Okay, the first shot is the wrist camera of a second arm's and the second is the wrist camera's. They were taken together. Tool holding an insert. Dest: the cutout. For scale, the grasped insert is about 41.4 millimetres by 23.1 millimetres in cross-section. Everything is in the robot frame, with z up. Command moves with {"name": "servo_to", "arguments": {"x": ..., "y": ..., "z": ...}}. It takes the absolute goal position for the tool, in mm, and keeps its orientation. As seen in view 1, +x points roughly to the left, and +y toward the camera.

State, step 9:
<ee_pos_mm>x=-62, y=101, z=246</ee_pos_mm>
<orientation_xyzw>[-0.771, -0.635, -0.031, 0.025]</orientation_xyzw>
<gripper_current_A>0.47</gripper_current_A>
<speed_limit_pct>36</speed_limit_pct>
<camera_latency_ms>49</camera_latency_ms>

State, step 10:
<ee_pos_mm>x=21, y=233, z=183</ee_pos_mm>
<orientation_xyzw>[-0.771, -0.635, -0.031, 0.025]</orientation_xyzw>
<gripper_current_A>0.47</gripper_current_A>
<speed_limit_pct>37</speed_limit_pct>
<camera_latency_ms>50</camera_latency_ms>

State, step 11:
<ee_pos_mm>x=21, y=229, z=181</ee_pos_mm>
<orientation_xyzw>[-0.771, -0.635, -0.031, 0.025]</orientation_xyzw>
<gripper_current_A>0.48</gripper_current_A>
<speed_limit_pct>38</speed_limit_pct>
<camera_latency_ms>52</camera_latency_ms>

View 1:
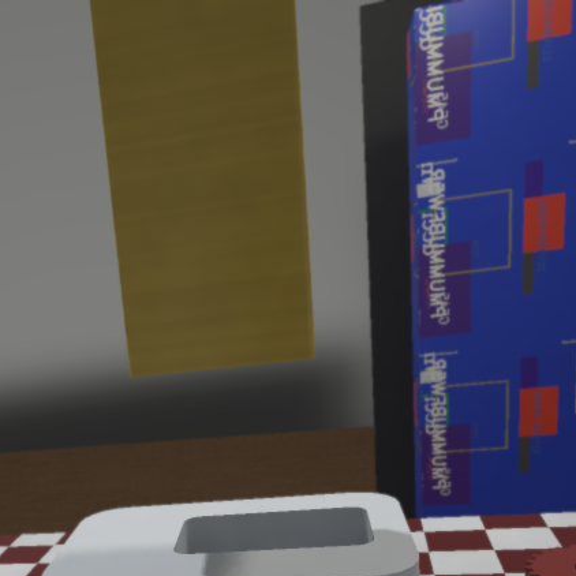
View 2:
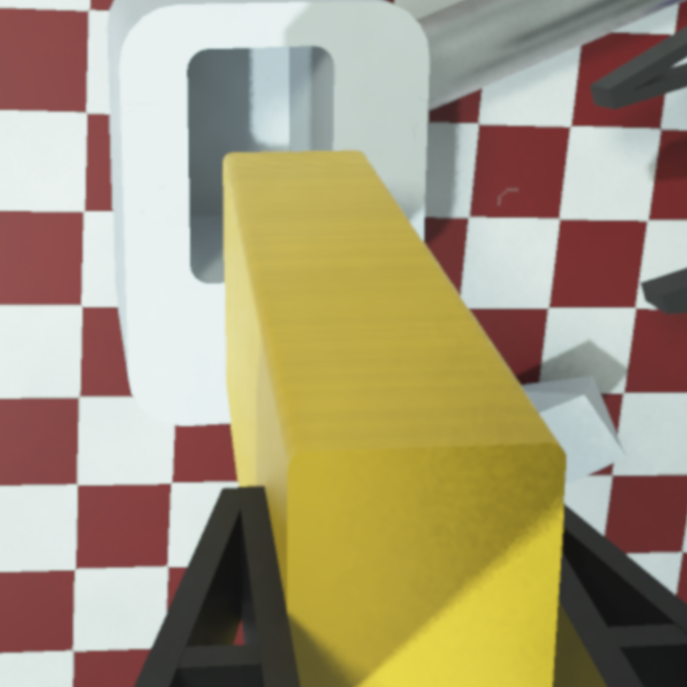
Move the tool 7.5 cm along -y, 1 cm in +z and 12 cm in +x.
{"name": "servo_to", "arguments": {"x": 141, "y": 154, "z": 191}}
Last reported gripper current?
0.48 A
